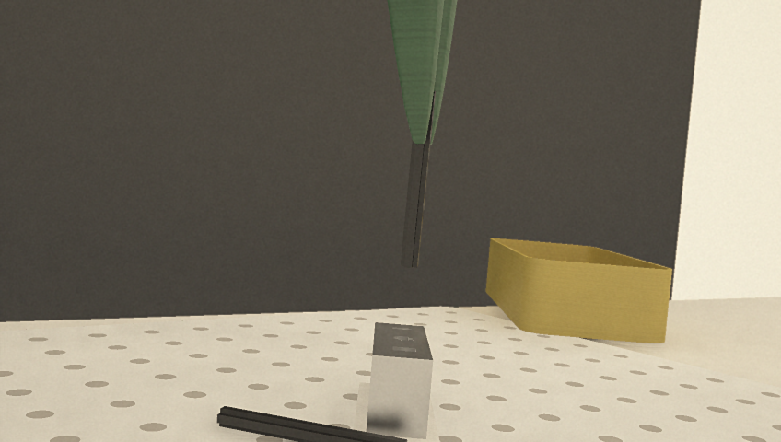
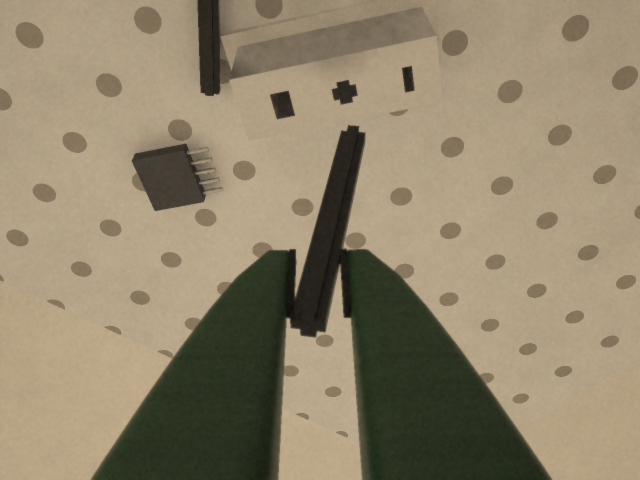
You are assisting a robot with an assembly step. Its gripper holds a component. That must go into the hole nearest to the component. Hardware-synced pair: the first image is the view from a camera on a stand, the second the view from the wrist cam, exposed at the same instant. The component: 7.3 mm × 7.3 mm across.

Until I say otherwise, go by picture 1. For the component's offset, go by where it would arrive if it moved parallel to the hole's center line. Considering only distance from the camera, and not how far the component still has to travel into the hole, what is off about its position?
It is too far from the camera
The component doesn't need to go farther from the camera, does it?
No, it doesn't.
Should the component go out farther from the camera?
No
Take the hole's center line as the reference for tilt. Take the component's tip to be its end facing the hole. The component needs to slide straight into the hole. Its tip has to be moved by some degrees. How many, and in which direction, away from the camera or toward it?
11 degrees, toward the camera.
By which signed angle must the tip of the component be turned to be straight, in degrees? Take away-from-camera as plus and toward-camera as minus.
-11°
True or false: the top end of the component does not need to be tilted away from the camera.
False
